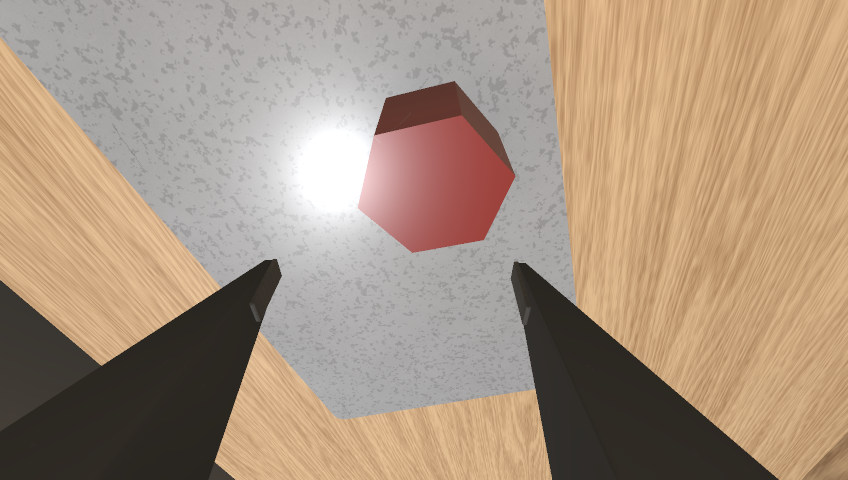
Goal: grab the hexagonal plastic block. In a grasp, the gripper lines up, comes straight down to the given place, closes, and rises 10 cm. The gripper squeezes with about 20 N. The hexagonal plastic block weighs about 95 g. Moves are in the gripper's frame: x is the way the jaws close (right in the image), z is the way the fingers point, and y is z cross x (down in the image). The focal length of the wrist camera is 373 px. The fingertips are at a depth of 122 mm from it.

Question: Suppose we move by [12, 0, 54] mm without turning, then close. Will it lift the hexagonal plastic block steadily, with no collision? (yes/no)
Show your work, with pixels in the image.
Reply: Open fingertips: [345, 188] and [517, 189]
Their height above the table: 21 mm
Way in: clear.
The fingers overlap it by 23 mm from their tips.
Width at the pads: 54 mm
Once gripped, the pads press on it about 20° from head-on.
Weight: about 95 g
Center of mass: [433, 166], 11 mm horizontally from the middle of where it's gripped
The pads can hold that.
Answer: yes

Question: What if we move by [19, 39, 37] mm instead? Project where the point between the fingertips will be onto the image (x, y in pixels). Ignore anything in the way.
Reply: [445, 280]

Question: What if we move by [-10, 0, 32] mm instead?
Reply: [376, 215]

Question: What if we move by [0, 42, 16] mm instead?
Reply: [402, 317]

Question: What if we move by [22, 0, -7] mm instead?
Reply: [463, 284]
